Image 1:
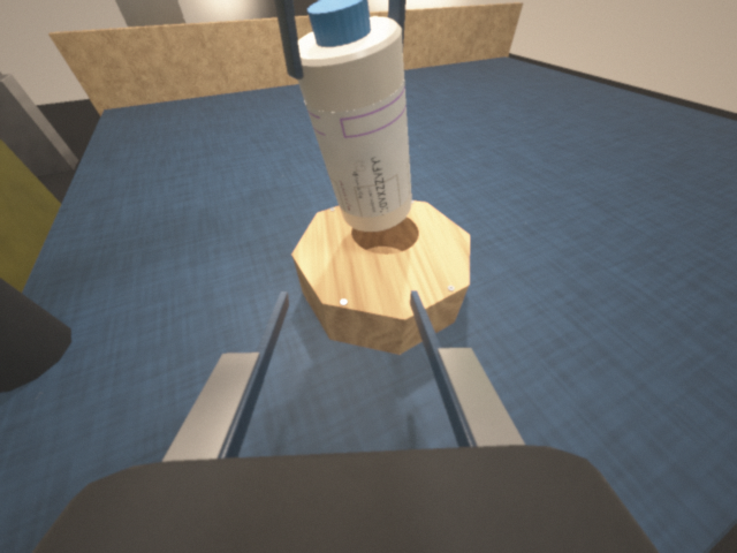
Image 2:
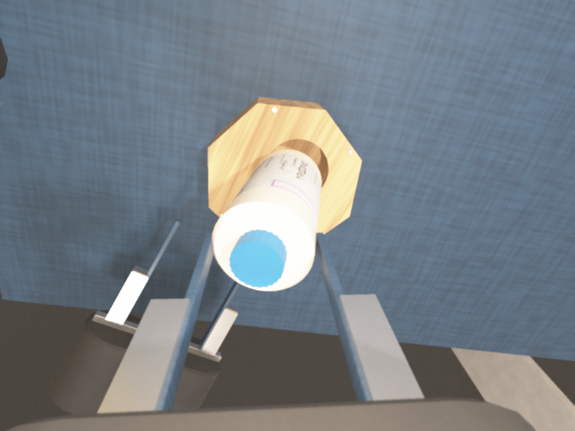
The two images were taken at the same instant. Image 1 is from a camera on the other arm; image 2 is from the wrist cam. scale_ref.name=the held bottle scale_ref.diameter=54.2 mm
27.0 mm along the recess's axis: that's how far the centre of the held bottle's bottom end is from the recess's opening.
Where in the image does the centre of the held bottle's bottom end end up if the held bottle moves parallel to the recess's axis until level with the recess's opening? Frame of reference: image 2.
[286, 170]

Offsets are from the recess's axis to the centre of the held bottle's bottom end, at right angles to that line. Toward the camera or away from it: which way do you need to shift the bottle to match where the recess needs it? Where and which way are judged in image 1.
Away

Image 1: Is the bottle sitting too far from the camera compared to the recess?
No

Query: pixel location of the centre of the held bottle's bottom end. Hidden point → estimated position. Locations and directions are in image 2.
[288, 181]

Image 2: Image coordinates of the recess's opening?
[296, 171]

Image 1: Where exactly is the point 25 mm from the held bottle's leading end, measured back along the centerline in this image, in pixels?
[371, 180]

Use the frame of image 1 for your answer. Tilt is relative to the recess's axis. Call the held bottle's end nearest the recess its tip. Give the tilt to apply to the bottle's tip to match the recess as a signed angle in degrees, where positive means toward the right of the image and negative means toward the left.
-9°

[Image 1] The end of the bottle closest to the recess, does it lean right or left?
It leans right.

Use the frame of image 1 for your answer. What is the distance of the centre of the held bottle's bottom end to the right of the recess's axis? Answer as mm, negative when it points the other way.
-7.6

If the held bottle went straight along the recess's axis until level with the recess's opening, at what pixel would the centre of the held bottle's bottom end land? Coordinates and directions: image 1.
[376, 235]

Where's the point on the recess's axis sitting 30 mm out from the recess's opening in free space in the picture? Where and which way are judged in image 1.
[386, 200]

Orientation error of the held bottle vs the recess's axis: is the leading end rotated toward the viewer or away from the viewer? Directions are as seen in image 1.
away

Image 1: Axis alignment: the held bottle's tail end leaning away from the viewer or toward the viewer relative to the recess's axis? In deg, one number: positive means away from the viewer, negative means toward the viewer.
-7

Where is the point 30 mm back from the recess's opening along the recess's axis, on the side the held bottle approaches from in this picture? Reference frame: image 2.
[300, 183]

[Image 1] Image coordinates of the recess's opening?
[385, 231]

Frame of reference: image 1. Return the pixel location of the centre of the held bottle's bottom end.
[376, 207]
